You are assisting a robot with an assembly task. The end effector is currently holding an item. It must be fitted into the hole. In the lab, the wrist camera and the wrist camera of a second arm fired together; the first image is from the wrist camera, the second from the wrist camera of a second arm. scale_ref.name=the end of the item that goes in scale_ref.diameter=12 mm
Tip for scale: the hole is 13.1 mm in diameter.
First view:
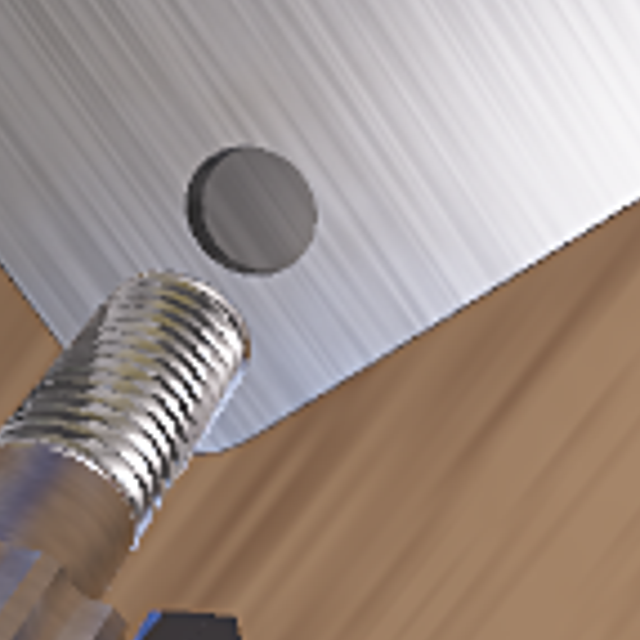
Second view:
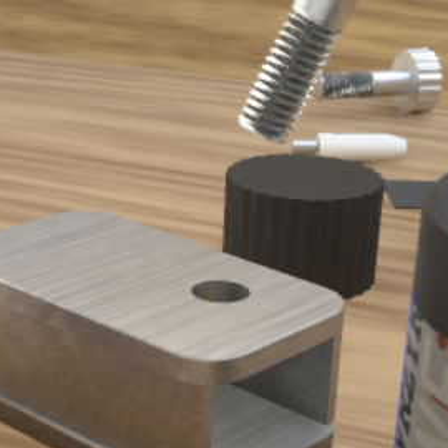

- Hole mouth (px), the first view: (251, 211)
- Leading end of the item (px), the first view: (181, 331)
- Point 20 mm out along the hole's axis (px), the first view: (191, 220)
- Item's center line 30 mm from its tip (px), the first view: (25, 546)
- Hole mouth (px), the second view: (220, 291)
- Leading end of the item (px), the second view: (261, 132)
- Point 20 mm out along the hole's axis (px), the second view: (224, 204)
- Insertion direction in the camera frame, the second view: [-0.04, 0.89, 0.45]
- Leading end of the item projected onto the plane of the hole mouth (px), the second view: (252, 284)
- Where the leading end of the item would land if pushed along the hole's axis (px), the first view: (286, 293)

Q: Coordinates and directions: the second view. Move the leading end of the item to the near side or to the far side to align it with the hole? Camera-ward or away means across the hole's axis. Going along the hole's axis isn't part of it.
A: Near side

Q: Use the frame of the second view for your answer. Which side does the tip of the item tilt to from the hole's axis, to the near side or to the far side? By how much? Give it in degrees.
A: Near side, 2 degrees

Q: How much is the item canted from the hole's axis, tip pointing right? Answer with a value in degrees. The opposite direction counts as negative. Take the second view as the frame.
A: -23

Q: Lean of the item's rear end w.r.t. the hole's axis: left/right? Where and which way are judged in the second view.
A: Right

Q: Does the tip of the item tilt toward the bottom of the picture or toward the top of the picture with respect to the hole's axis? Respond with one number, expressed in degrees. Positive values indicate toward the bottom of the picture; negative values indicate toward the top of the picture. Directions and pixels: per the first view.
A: -20

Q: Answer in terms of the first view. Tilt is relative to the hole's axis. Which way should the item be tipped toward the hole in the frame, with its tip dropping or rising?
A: dropping

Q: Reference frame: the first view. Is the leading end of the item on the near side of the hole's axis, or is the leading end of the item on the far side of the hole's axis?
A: Near side
